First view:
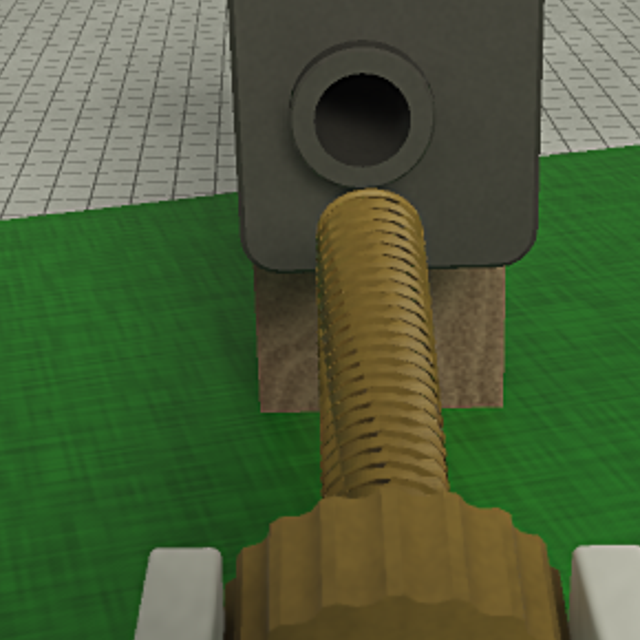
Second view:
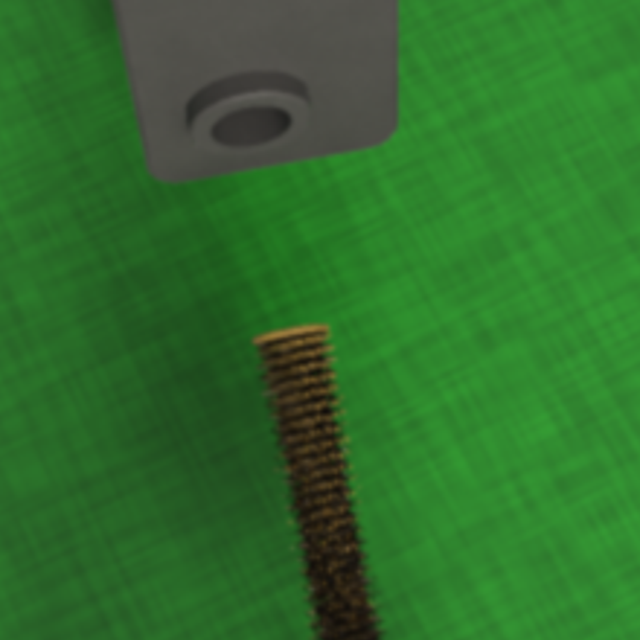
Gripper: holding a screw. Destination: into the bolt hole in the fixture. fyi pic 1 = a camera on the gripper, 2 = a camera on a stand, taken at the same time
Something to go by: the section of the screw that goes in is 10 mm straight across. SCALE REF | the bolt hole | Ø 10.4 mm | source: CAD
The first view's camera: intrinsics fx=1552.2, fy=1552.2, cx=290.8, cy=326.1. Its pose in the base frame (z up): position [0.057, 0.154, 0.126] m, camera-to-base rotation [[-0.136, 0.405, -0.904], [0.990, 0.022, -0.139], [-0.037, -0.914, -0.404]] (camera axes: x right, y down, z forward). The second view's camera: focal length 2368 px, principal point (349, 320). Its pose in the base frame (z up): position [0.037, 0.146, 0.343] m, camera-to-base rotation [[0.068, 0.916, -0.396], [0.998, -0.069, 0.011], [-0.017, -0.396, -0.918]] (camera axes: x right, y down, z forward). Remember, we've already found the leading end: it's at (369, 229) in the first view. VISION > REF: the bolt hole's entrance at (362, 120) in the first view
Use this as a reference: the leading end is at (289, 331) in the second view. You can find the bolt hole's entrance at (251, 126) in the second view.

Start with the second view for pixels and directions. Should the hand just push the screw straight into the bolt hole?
No. Swing the screw's back end 18 deg toward the viewer, pivoting on its leading end. Move the screw 2 mm toward the viewer. Then slide it straight in.
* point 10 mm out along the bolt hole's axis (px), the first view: (364, 148)
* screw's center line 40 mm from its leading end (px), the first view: (390, 574)
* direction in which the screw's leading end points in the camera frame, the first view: [0.00, -0.67, 0.74]
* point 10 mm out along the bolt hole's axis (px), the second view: (265, 196)
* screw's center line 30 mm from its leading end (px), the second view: (335, 573)
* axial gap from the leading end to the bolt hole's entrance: 28 mm
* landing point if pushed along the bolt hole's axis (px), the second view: (251, 134)
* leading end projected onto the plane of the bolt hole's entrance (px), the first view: (361, 140)
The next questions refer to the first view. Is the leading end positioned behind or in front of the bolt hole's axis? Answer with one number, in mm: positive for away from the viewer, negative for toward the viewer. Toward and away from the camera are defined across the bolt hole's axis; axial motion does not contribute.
2
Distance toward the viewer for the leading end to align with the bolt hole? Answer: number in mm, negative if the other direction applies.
2
